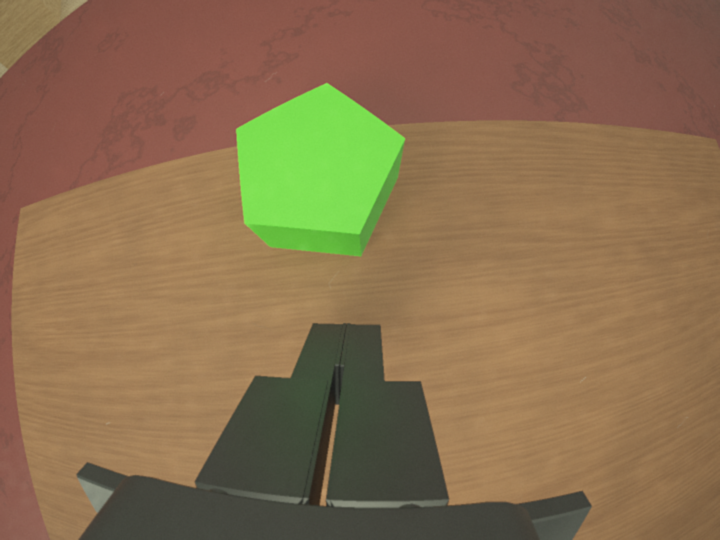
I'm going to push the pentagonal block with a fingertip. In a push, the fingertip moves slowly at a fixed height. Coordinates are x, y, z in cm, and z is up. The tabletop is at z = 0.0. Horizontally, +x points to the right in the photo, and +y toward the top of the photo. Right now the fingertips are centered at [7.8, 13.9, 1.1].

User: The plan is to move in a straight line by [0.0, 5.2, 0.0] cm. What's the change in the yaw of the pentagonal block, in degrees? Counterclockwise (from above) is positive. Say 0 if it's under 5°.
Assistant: 9
